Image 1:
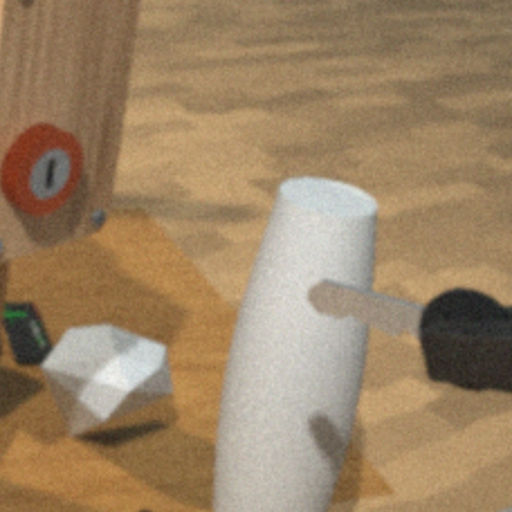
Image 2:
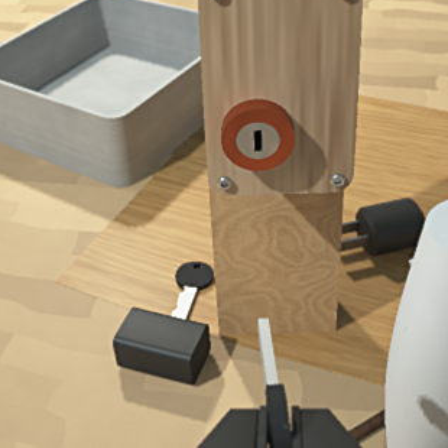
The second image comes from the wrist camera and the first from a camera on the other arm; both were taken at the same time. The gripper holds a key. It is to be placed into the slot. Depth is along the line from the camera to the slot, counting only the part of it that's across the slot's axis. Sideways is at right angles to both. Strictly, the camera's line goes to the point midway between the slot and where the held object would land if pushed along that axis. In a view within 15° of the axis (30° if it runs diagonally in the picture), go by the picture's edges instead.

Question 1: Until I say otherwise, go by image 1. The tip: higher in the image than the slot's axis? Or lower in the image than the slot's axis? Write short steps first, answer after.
Tip at (309, 293), slot at (50, 173)
Gap along the axis ≈ 81.1 mm
Pushed straight in, it lands at (50, 160)
Its miss has a component of 12.2 px toward the top of the picture
Scale that way ≈ 4.0 px/mm
Offset = 12.2 / 4.0 = 3.0 mm
Answer: Higher
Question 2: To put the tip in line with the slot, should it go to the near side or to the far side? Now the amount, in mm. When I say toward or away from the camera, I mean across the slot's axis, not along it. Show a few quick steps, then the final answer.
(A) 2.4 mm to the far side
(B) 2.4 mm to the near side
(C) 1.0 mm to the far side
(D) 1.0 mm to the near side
Image 1: tip at (309, 293), slot at (50, 173)
Image 2: tip at (262, 323), slot at (258, 140)
Let g be the gap along the axis, d the offset away from image 1's camera, and s the offset downward in image 1
s ≈ -3.1 mm
In image 1 it looks 59.7 mm out along the axis: 0.75 g + 0.66 d = 59.7
In image 2 it looks -0.5 mm across the axis (right is positive): 0.87 d - 0.5 s = -0.5
Solving: g = 81.7 mm, d = -2.4 mm
Answer: A
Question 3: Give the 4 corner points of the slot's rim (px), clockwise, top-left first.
(48, 160), (55, 158), (52, 187), (44, 188)
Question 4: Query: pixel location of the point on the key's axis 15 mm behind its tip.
(373, 311)
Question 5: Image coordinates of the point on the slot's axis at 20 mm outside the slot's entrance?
(105, 202)
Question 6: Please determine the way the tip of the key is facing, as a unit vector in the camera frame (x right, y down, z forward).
[-0.76, -0.12, 0.64]
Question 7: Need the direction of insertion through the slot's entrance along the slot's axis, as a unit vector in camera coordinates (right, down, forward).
[-0.71, -0.28, 0.65]
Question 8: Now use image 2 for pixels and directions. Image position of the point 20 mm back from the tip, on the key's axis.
(270, 382)
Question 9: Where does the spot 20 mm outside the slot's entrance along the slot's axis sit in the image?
(259, 178)
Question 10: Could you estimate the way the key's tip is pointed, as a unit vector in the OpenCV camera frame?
[-0.10, -0.30, 0.95]
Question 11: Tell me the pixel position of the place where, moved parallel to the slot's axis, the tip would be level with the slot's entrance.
(256, 130)
